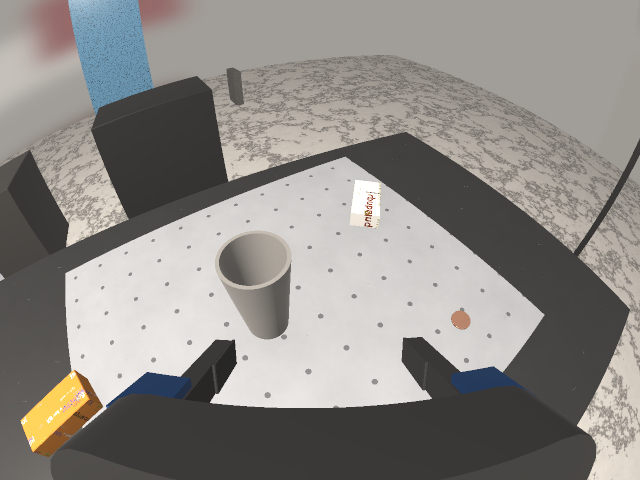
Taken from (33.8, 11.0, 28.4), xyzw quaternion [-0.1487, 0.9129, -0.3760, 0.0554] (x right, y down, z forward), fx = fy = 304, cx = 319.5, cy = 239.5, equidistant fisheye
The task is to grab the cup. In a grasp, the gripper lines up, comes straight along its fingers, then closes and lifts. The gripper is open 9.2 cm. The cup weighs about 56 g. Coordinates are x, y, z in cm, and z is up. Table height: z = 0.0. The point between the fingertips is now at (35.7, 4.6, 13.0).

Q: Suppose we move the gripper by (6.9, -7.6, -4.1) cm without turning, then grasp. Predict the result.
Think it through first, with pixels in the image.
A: Open fingertips: (217, 267) and (324, 267)
Their height above the table: 8.9 cm
Way in: clear.
The fingers overlap it by 2.7 cm from their tips.
Width at the pads: 6.2 cm
Once gripped, the pads press on it head-on.
Weight: about 56 g
Center of mass: (261, 294)
The pads can hold that.
Answer: It's held firmly, and lifts cleanly.
